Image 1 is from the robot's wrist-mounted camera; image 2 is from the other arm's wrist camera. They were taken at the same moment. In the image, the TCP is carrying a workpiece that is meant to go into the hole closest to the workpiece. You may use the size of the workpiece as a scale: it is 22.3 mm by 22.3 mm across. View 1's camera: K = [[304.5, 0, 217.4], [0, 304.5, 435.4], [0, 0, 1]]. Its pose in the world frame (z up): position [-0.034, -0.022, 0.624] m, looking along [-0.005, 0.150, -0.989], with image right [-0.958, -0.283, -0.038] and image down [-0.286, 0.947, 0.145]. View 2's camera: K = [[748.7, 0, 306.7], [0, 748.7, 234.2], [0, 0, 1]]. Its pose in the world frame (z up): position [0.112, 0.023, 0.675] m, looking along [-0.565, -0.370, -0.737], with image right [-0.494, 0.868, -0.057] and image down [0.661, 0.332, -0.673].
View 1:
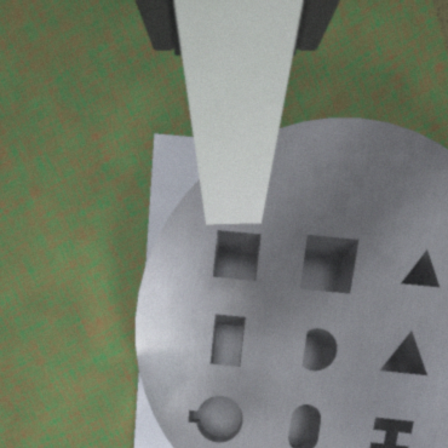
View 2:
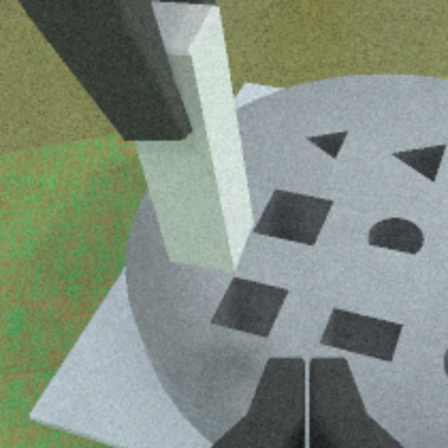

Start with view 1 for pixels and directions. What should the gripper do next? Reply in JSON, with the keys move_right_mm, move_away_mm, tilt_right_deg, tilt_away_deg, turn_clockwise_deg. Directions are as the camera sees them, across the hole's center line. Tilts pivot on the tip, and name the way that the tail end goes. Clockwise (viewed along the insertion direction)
{"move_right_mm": 2.4, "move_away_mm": -8.1, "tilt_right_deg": 0, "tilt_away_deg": 0, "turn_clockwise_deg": 6}
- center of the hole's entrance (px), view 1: (236, 255)
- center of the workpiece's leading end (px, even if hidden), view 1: (233, 195)
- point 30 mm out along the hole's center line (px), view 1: (238, 224)
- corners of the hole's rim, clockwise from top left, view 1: (217, 229), (261, 234), (255, 281), (212, 276)
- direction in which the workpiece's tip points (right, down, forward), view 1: [0.04, -0.14, 0.99]
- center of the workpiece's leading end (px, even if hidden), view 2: (213, 243)
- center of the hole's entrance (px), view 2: (250, 306)
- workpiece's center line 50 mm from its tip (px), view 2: (187, 128)
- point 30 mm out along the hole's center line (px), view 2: (240, 253)
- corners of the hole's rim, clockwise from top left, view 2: (233, 276), (289, 289), (267, 338), (209, 323)
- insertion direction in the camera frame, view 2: [0.06, 0.67, 0.74]
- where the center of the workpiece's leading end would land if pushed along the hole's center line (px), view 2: (227, 307)
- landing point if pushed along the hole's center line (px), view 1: (232, 238)
